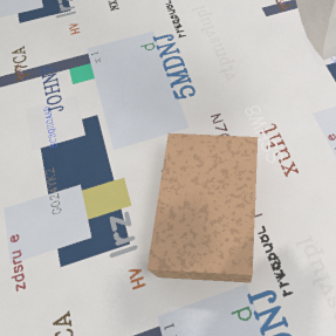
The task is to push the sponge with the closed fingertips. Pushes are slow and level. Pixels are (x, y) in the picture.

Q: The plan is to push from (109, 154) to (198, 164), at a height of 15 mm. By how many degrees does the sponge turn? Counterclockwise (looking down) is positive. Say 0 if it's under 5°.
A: -28
